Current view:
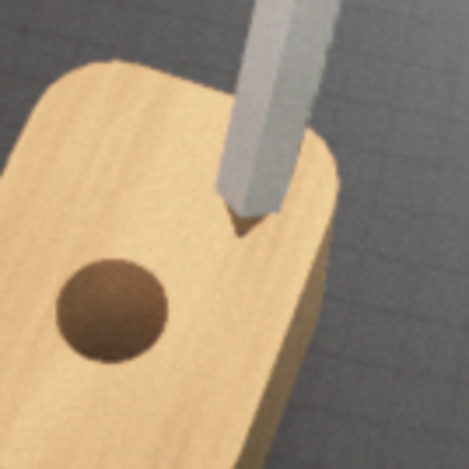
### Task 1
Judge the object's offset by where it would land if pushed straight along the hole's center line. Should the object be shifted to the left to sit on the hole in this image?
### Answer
Yes

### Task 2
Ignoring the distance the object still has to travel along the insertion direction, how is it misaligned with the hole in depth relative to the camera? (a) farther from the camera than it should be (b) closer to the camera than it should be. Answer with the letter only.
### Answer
a

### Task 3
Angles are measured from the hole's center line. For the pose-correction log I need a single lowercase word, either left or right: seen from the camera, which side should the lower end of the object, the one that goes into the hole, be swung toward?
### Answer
right

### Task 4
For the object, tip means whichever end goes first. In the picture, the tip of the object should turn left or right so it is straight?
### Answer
right

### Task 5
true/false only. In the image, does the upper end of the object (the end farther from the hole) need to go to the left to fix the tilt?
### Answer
true
